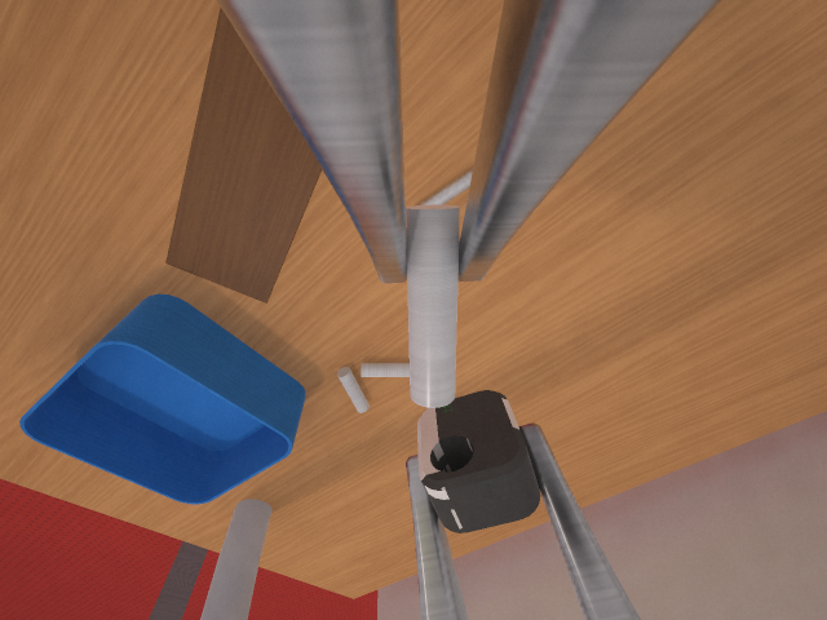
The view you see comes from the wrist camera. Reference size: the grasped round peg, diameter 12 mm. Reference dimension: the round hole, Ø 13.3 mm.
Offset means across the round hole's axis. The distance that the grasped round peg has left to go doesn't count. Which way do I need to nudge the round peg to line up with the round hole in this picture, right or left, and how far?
Left, 1.4 mm
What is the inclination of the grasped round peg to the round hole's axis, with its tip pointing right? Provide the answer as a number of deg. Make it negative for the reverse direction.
-19
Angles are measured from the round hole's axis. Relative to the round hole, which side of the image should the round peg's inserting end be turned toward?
Right
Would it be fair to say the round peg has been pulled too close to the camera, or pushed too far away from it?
pulled
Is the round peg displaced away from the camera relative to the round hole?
No
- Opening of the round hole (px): (451, 452)
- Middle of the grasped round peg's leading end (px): (432, 394)
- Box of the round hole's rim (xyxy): [430, 435, 473, 472]
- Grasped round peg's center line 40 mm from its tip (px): (432, 245)
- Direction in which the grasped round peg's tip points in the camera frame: [0.02, 0.94, 0.35]
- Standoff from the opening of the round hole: 22.3 mm
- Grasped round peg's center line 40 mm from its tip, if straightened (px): (376, 258)
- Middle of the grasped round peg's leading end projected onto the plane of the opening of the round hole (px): (456, 453)
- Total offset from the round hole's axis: 1.6 mm
